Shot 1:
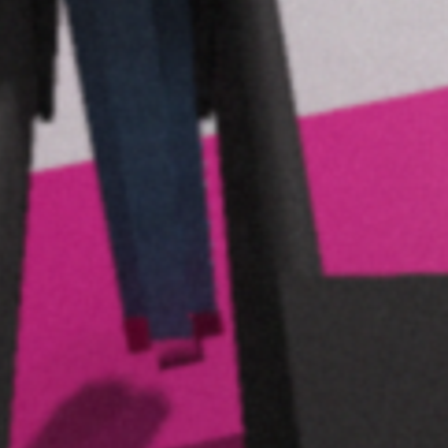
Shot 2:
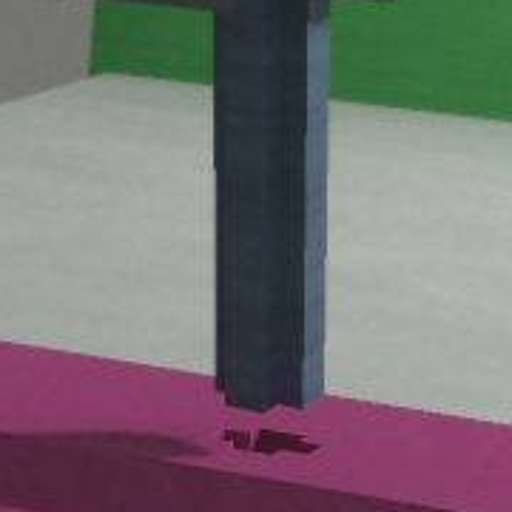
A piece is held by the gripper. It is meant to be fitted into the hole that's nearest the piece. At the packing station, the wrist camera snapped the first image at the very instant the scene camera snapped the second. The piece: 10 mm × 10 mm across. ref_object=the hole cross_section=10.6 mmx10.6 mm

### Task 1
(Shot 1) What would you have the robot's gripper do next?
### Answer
Tilt the piece's tail end 12° to the far side, pivoting on its tip. Turn it 10° counterclockwise, as seen from its tail end. Then push it straight in.
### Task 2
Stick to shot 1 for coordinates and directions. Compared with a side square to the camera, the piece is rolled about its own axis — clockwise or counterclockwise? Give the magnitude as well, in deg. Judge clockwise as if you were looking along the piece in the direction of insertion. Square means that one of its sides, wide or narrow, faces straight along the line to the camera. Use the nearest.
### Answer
clockwise, 4°
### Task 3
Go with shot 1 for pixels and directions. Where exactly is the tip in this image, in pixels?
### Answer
(169, 295)
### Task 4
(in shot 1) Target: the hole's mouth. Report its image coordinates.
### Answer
(173, 326)
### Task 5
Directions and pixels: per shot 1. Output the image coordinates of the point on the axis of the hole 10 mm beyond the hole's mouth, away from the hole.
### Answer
(164, 260)
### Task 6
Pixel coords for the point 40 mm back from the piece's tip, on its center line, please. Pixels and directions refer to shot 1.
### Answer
(135, 55)
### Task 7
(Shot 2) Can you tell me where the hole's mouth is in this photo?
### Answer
(265, 441)
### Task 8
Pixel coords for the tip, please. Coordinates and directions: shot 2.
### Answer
(269, 392)
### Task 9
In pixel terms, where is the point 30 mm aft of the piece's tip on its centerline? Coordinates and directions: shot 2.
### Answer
(271, 100)
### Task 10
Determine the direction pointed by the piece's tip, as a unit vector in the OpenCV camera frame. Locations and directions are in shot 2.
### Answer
[-0.06, 0.93, 0.36]
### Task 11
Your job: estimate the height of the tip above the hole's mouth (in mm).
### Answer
5 mm
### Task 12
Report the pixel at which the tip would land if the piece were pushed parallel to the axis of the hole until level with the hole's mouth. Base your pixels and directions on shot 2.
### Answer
(264, 441)
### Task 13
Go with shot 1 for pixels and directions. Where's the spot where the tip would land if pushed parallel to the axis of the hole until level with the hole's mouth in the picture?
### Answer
(173, 328)
